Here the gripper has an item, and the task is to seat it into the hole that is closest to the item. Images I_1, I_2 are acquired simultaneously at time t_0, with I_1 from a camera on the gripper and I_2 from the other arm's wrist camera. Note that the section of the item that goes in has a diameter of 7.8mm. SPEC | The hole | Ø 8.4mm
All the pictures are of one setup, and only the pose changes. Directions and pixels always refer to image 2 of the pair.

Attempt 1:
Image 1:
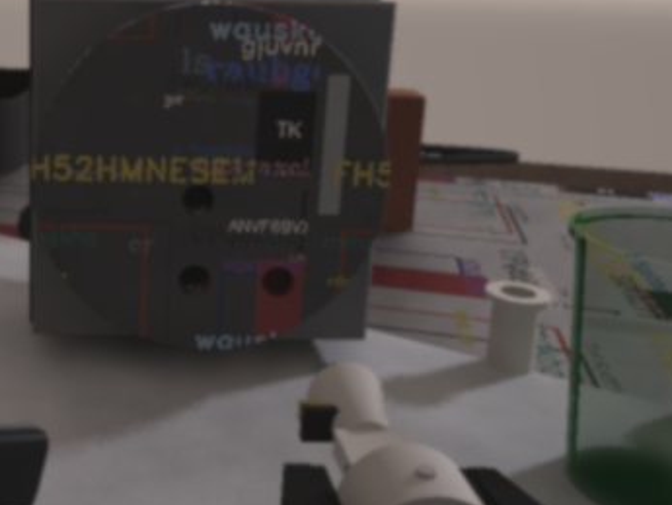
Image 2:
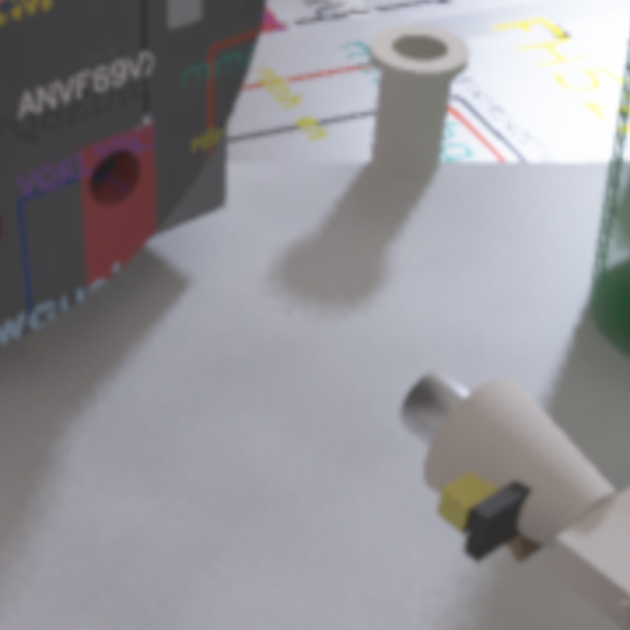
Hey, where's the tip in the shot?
(424, 398)
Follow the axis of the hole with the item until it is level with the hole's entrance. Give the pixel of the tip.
(120, 169)
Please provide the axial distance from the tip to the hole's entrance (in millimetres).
57.8 mm

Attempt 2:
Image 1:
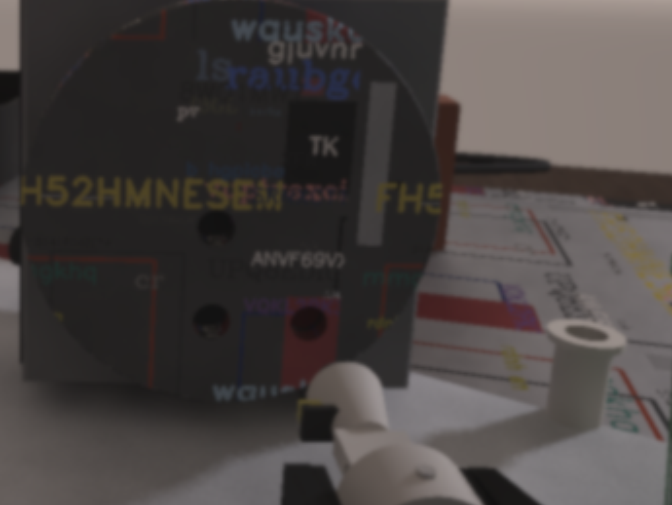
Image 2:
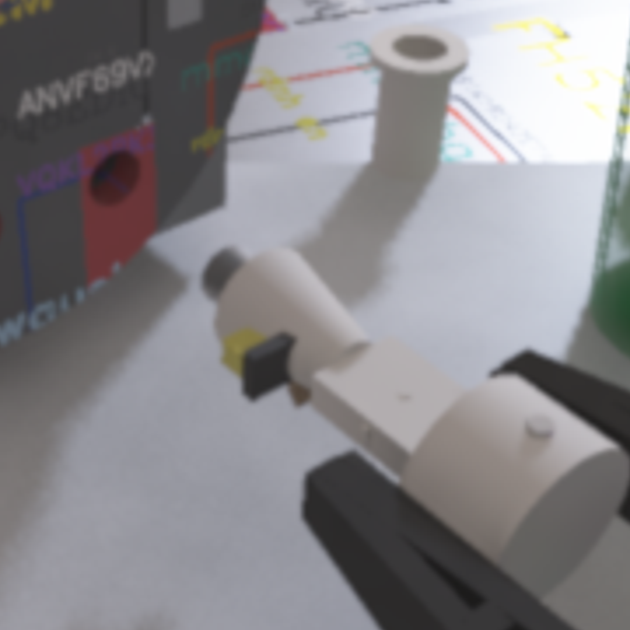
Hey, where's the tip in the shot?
(223, 272)
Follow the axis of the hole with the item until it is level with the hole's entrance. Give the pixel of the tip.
(118, 190)
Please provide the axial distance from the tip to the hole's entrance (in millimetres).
23.1 mm

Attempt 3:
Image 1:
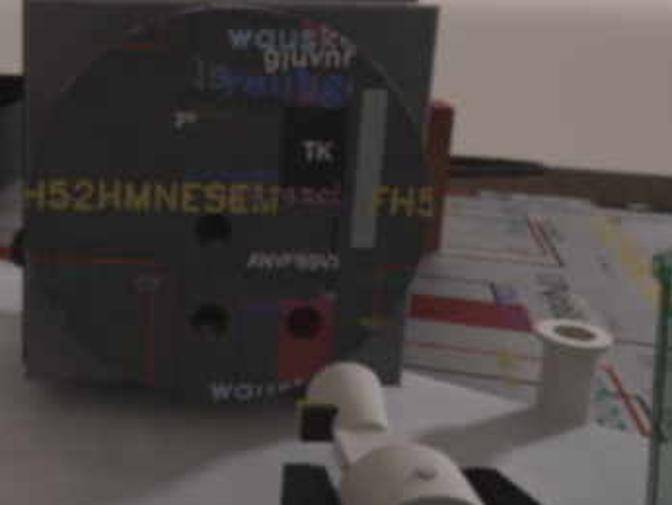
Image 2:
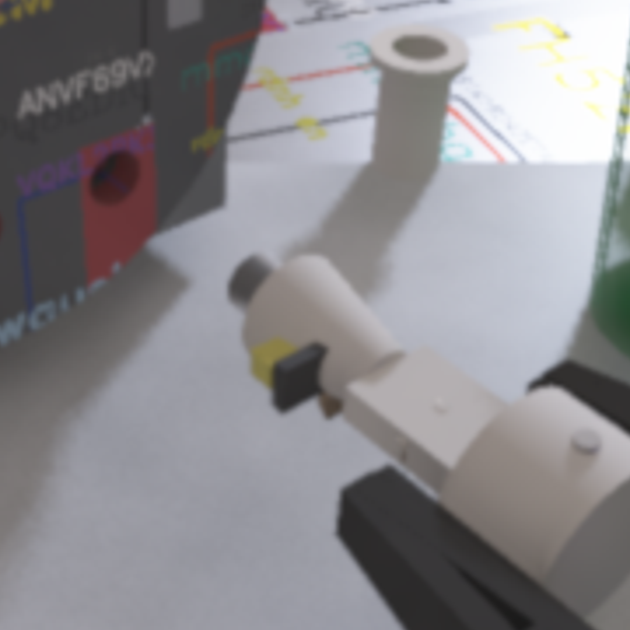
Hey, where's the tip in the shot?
(250, 279)
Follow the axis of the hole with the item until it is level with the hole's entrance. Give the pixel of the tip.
(116, 177)
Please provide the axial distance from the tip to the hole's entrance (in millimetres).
28.5 mm

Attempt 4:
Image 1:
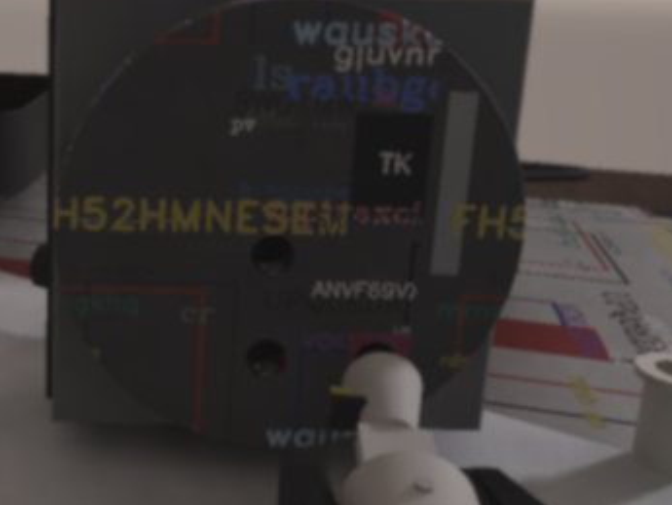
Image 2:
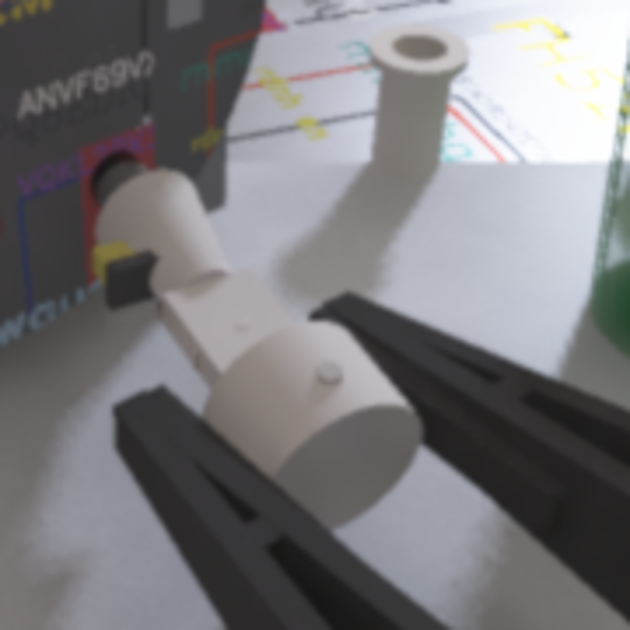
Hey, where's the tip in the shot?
(122, 185)
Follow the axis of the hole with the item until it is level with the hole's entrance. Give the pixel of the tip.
(114, 179)
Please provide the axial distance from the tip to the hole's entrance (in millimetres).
1.8 mm
